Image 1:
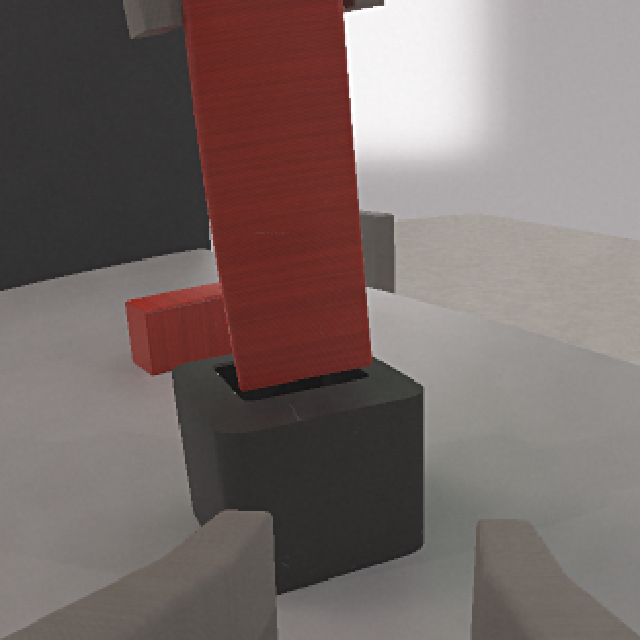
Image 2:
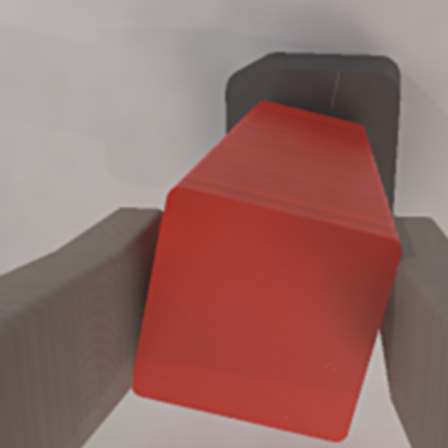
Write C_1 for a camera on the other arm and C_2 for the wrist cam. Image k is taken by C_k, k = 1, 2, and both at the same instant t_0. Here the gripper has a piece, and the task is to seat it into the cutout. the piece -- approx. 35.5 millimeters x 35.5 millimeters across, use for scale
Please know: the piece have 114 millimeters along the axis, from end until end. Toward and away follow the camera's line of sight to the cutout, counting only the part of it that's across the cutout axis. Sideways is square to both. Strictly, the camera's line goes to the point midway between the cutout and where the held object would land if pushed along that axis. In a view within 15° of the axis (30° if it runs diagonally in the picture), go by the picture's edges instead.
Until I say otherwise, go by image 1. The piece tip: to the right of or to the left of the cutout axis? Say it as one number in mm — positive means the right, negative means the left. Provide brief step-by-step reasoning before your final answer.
Tip at (297,352), cutout at (287,370)
Gap along the axis ≈ 7.5 mm
Pushed straight in, it lands at (299,377)
Its miss has a component of 11.5 px to the right
Scale that way ≈ 3.47 px/mm
Offset = 11.5 / 3.47 = 3.3 mm
Answer: +3.3

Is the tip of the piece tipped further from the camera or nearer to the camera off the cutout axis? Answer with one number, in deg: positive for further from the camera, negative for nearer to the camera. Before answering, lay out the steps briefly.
If it were straight, the piece would be seen about 73° from end-on
It's seen about 67° from end-on
Its rear end leans 73 - 67 = 6° nearer to the camera, so its tip points further from the camera
Answer: +6

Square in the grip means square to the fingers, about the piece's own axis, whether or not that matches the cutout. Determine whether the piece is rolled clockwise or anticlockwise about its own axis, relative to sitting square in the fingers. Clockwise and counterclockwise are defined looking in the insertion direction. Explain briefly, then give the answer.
Across its tip, its midline runs from (235,365) to (359,341)
Square in the fingers, that would run from (237,370) to (354,336)
So it's rolled about 12° clockwise
Answer: clockwise

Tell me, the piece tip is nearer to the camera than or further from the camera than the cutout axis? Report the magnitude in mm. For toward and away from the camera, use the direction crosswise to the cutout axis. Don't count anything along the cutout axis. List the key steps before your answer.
Image 1: tip at (297,352), cutout at (287,370)
Image 2: tip at (300,165), cutout at (304,182)
Let g be the gap along the axis, d the offset away from image 1's camera, and s the offset to the right in image 1
s ≈ 3.3 mm
In image 1 it looks 4.7 mm out along the axis: 0.95 g + 0.31 d = 4.7
In image 2 it looks -4.4 mm out along the axis: 0.34 g + 0.94 d + 0.07 s = -4.4
Solving: g = 7.4 mm, d = -7.6 mm
Answer: 7.6 mm nearer

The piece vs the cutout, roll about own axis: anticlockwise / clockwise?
clockwise

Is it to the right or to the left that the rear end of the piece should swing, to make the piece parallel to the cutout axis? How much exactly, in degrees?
4 degrees right

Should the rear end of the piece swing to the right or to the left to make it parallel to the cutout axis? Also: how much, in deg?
4 degrees right
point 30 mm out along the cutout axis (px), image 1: (280,269)
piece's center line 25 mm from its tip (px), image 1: (285,267)
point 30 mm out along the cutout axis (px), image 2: (290,212)
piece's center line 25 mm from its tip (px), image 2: (295,183)
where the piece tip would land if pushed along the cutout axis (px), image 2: (303,159)

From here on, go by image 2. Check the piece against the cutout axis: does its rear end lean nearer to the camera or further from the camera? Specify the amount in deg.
6 degrees nearer

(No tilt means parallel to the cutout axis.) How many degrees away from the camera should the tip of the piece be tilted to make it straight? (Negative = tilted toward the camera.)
-6°
